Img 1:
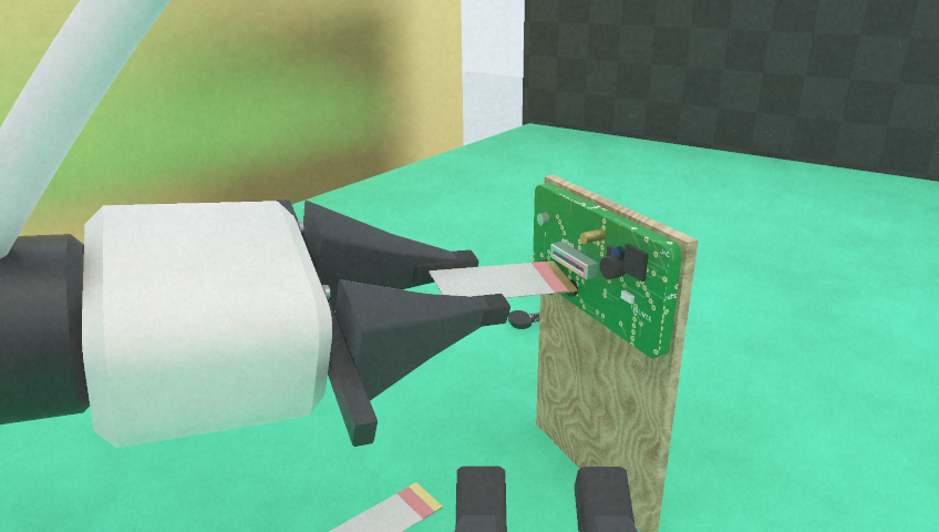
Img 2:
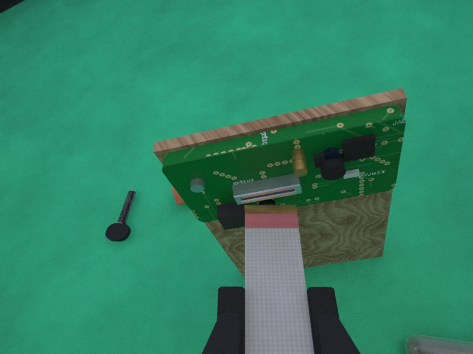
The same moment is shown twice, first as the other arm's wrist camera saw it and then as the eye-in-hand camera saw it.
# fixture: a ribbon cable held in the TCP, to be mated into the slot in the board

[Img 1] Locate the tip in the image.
(564, 275)

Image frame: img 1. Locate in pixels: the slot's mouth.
(567, 261)

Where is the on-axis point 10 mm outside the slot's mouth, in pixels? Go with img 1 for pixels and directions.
(544, 266)

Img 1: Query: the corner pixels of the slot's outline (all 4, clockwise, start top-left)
(553, 250), (583, 268), (582, 272), (553, 254)

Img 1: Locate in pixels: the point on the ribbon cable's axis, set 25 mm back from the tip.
(506, 281)

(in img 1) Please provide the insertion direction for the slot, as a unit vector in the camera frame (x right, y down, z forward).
[0.89, -0.20, 0.41]

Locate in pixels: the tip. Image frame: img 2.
(270, 205)

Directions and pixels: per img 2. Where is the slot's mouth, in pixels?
(267, 195)

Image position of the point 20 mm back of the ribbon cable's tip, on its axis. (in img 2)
(273, 254)

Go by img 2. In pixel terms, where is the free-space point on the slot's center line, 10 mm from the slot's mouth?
(270, 220)

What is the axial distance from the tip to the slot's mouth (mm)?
0.7 mm

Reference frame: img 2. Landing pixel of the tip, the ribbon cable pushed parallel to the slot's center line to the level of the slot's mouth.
(269, 203)

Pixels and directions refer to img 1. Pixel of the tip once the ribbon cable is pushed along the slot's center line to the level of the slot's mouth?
(566, 275)

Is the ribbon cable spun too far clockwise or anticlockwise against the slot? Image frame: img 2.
clockwise

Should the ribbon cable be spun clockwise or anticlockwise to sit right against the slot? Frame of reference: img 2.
anticlockwise

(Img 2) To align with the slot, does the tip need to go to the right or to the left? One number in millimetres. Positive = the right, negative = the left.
-0.5

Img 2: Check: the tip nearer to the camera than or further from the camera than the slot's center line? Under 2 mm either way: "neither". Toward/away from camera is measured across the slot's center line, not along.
further

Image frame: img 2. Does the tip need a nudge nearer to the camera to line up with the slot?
yes

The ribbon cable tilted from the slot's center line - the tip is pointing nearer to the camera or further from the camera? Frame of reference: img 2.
further

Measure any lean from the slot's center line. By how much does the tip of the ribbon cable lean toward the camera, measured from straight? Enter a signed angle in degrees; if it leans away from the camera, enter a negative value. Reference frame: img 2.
-7°

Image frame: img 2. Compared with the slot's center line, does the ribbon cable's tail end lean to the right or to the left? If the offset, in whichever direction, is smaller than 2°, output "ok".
left

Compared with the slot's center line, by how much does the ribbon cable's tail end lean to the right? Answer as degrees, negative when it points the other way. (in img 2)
-2

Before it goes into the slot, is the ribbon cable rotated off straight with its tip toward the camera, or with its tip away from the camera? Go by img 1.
It's rotated with its tip away from the camera.
